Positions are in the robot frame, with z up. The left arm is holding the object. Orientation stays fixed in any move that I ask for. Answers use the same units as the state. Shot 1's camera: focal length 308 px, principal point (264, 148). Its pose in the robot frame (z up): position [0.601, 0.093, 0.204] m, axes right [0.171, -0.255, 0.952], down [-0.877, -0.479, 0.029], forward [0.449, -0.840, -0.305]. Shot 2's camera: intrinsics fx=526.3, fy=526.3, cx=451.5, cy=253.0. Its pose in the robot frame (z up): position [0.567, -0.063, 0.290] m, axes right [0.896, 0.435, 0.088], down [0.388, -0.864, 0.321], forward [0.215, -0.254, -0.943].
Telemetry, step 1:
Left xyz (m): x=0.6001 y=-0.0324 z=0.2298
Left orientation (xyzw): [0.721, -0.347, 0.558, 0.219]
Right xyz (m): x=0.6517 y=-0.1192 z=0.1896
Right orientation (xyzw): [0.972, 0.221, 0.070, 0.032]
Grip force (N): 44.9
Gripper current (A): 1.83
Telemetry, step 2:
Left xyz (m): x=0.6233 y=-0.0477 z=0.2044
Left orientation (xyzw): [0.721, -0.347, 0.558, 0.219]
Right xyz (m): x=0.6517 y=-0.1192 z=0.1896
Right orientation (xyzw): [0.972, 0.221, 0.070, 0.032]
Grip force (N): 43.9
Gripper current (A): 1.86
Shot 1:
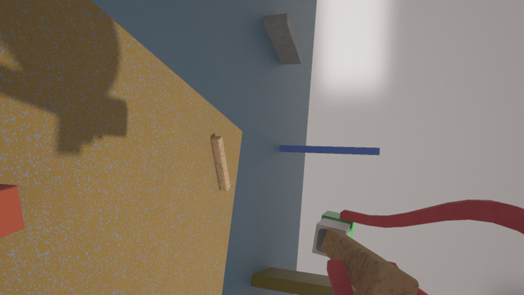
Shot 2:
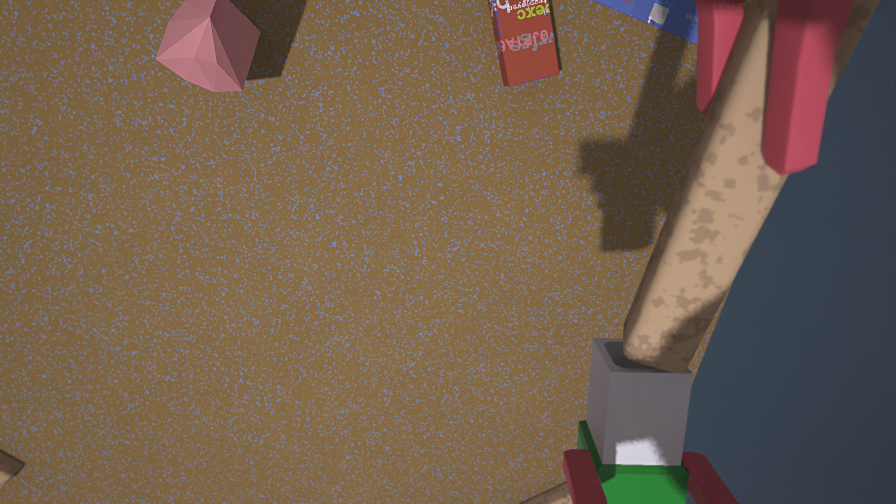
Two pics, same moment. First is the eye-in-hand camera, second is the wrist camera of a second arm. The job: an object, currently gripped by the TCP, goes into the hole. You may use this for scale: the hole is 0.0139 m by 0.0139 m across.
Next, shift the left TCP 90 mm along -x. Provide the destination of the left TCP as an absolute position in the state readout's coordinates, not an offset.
x=0.5333 y=-0.0477 z=0.2044
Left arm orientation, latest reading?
[0.721, -0.347, 0.558, 0.219]
